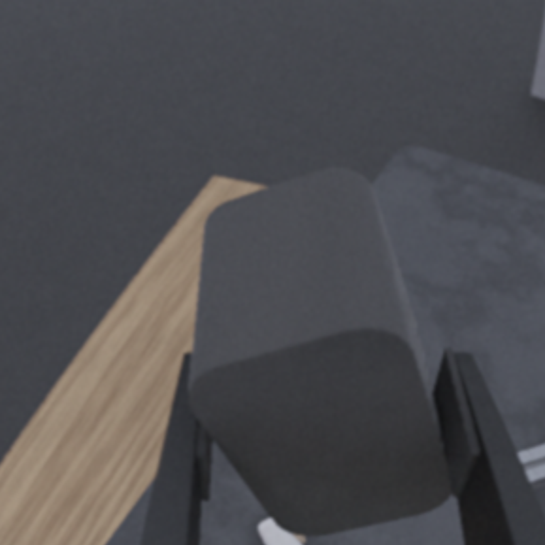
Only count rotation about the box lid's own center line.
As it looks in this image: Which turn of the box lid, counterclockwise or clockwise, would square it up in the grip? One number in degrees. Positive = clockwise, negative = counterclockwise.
22
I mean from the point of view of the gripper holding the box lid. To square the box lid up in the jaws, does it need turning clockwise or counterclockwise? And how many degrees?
clockwise, 22°
